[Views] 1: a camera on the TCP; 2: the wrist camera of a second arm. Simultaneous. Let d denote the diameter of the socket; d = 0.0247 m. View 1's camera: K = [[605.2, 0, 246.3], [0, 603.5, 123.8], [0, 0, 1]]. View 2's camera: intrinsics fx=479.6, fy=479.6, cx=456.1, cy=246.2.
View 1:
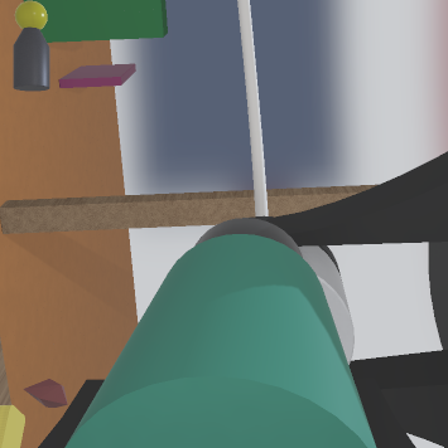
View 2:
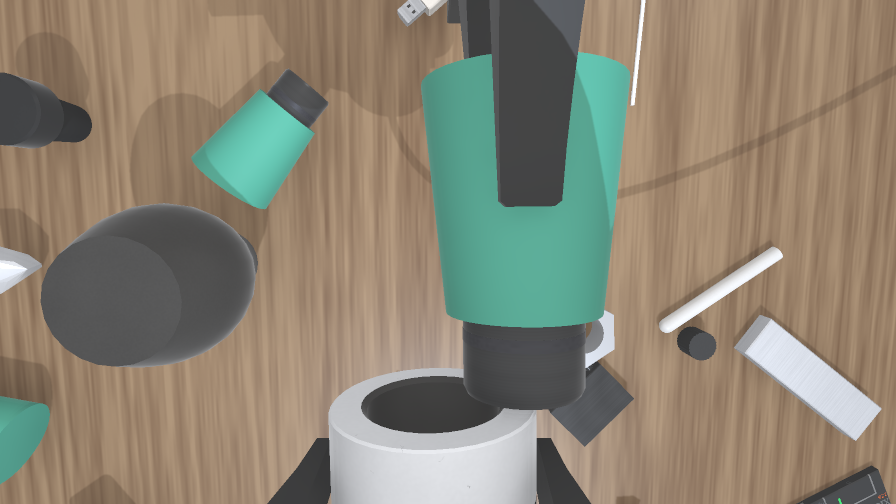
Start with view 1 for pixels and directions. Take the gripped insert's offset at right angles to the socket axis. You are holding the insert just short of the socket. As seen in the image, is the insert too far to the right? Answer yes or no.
No
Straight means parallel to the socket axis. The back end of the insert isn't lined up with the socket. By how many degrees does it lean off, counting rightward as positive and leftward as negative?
-2°
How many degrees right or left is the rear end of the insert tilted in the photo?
2° left.
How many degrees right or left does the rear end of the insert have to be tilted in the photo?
2° right.
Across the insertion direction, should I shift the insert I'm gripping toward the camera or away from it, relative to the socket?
I should shift it away from the camera.
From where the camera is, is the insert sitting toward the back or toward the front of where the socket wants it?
front
